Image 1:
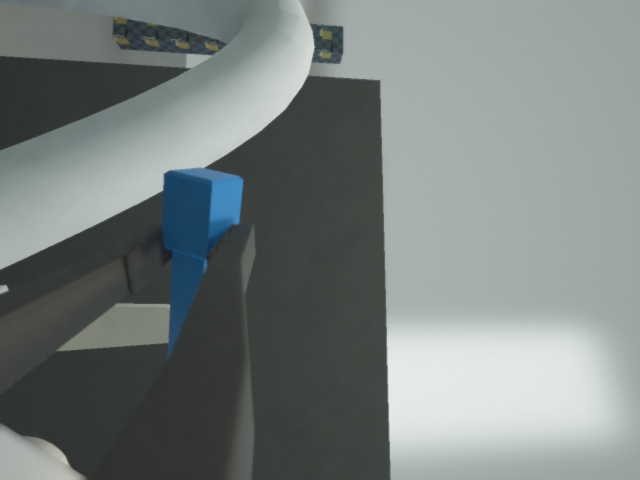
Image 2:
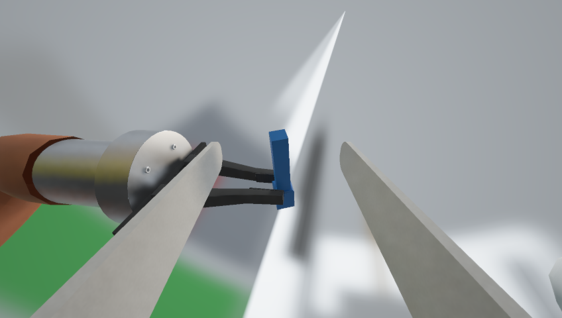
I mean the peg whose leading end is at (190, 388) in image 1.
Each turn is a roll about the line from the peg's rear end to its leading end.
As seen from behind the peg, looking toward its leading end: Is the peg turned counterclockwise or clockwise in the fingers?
Clockwise
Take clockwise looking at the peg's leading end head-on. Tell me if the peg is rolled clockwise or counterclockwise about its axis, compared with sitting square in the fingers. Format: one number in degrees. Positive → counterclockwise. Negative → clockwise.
20
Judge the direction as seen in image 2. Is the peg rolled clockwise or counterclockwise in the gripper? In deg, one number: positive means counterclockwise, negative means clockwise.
20
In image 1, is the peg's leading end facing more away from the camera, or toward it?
Away
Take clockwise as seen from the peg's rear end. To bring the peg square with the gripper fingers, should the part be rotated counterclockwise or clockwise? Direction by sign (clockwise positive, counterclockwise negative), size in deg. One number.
-20
